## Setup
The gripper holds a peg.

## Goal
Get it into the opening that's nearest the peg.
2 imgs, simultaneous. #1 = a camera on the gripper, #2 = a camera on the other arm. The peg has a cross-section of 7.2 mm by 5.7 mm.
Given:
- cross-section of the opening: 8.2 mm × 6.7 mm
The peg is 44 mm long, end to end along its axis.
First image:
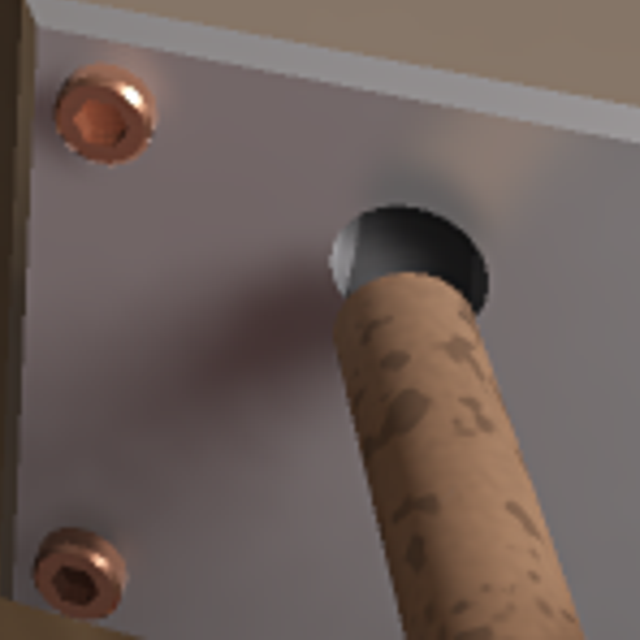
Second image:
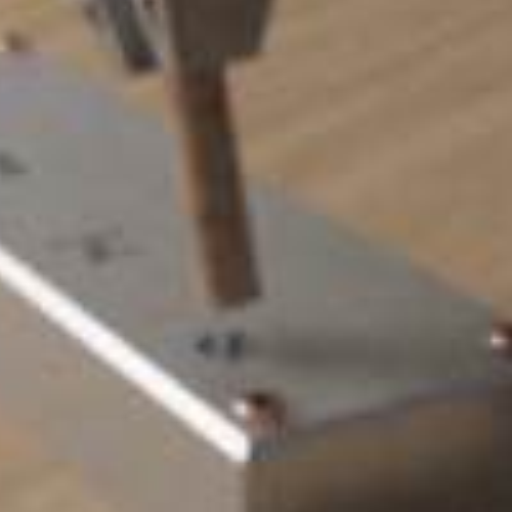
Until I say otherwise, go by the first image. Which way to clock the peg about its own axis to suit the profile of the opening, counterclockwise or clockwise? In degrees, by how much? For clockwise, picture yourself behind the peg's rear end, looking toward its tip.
1° clockwise

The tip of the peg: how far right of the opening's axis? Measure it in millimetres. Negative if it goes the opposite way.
+0.2

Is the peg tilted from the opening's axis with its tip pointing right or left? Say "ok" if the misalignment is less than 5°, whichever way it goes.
Left

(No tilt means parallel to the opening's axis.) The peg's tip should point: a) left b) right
b
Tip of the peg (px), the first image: [403, 330]
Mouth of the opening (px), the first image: [409, 272]
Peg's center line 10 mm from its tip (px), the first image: [445, 473]
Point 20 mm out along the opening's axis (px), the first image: [362, 544]
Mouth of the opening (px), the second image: [234, 344]
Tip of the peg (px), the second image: [232, 303]
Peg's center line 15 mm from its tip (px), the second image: [210, 168]
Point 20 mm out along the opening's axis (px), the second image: [231, 172]
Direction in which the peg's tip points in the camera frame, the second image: [0.15, 0.98, 0.12]
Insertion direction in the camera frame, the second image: [-0.01, 0.94, 0.35]
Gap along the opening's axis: 4.8 mm
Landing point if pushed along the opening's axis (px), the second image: [233, 343]
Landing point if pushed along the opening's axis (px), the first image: [413, 273]

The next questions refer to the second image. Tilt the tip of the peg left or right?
Left

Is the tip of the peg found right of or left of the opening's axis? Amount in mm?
0.1 mm left
